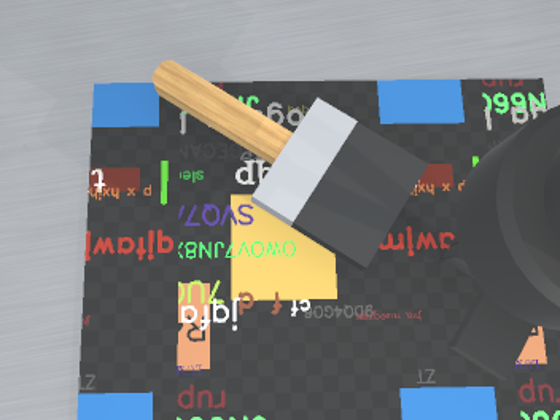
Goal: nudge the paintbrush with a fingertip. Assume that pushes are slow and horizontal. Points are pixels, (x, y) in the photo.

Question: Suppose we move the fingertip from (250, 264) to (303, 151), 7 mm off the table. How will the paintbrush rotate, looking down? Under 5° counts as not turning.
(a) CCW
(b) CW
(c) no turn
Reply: c
